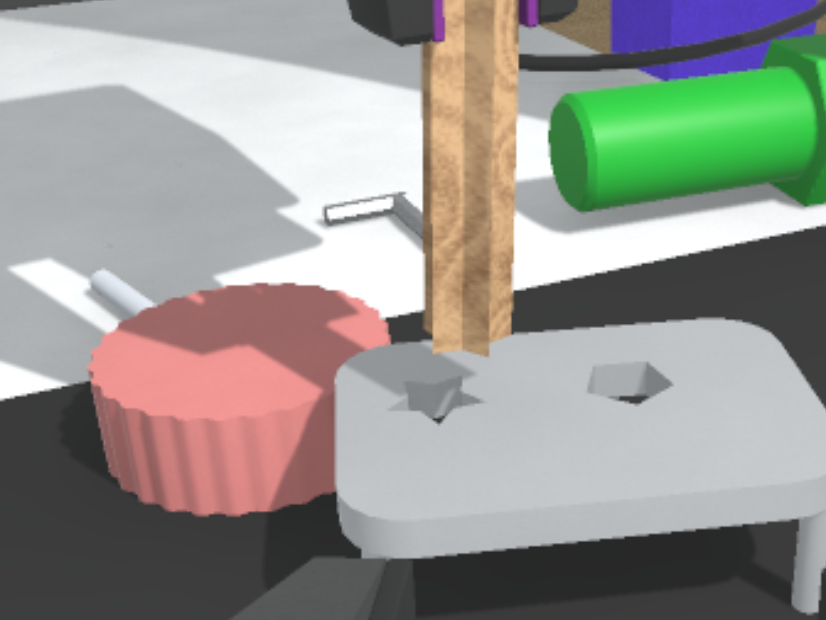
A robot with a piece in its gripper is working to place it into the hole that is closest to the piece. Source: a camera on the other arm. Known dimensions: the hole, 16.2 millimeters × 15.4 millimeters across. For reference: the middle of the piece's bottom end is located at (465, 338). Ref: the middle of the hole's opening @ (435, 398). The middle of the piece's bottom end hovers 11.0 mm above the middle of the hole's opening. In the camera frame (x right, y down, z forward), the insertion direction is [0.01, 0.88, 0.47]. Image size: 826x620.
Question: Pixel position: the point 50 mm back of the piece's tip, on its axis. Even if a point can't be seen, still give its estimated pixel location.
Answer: (468, 27)
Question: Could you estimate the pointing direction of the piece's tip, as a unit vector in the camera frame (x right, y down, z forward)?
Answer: [-0.04, 0.89, 0.46]
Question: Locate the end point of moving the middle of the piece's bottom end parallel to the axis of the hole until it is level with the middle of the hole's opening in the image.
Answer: (468, 397)
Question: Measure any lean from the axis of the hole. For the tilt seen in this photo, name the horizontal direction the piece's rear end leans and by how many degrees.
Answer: Right, 3°
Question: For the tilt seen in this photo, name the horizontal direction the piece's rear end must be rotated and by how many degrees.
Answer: Left, 3°
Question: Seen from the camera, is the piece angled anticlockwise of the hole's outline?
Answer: Yes
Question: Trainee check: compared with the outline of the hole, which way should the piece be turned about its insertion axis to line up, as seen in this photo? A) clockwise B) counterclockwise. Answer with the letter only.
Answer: A
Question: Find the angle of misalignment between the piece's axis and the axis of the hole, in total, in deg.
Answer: 3°
